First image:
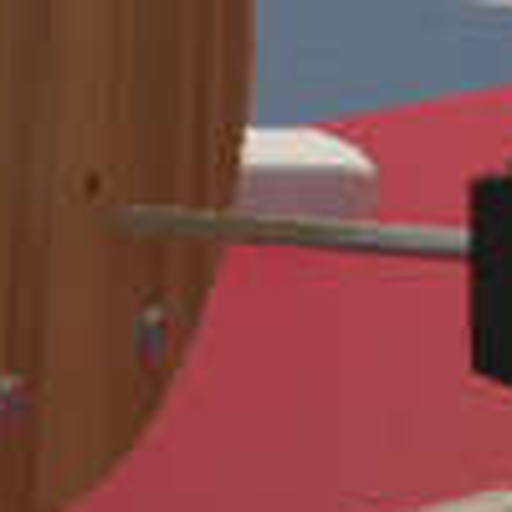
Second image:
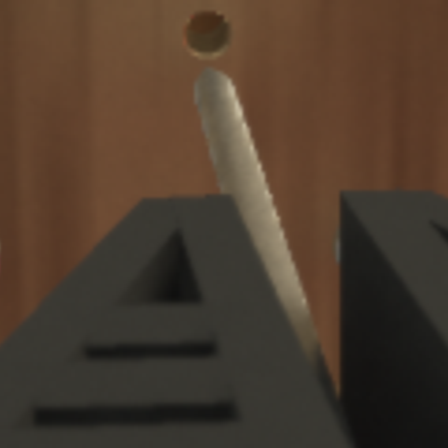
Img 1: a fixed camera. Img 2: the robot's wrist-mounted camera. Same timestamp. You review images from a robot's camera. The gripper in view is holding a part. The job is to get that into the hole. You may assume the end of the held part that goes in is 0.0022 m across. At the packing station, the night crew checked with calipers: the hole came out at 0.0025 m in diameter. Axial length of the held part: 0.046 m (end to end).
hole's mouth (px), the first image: x=93, y=189
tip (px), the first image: x=94, y=216
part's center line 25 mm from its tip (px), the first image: x=421, y=243
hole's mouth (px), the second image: x=207, y=34
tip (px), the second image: x=207, y=69
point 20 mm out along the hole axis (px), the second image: x=252, y=206
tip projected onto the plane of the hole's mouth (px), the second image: x=206, y=68
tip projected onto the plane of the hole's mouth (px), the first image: x=92, y=216

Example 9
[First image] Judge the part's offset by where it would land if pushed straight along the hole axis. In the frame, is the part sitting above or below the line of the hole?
Below

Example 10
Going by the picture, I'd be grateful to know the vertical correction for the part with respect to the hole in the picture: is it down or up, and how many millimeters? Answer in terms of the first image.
Up, 2.0 mm

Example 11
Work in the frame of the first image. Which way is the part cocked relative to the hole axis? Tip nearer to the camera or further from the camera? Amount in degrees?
further, 1 degree

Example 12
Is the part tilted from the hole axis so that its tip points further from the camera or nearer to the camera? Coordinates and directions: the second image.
further

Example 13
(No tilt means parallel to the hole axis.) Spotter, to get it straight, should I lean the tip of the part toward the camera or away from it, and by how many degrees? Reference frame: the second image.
Toward the camera, 4°
